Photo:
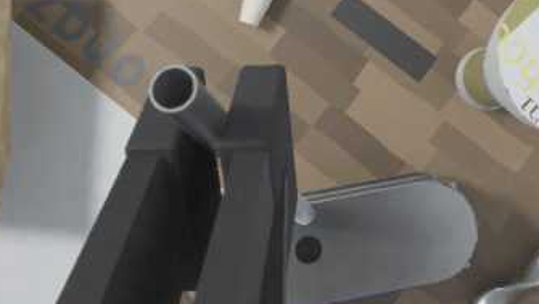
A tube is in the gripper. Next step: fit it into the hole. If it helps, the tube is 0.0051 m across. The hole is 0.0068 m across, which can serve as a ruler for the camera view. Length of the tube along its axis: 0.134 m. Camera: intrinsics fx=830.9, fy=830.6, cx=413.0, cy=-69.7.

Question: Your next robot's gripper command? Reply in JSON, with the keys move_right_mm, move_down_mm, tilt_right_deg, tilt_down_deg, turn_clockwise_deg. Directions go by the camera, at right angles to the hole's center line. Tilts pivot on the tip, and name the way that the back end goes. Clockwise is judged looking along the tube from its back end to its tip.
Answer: {"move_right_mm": 1.2, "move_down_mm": 8.8, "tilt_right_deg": 2, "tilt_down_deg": 12, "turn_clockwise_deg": 0}
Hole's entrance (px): (308, 250)
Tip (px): (304, 214)
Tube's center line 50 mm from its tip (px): (277, 188)
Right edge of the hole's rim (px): (321, 250)
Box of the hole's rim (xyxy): [295, 236, 321, 264]
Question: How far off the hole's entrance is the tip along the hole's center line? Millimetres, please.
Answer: Hard to tell from nearly end-on: roughly 0 to 20 mm. A side view would settle it.
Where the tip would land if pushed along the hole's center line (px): (304, 213)
